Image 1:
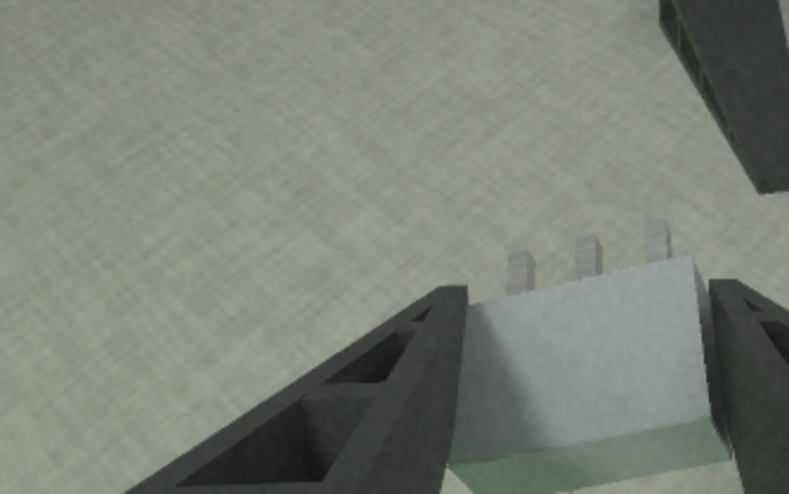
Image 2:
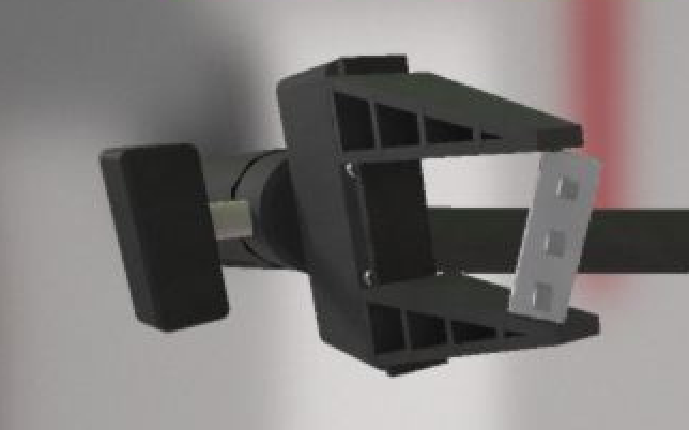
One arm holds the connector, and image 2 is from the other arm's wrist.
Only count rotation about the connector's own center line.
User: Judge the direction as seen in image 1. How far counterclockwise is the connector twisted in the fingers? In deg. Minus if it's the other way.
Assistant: 19
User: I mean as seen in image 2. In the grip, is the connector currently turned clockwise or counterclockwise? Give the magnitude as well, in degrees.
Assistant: clockwise, 19°
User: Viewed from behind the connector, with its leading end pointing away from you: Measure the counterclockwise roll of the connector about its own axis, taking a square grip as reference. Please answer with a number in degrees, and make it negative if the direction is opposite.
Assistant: 19
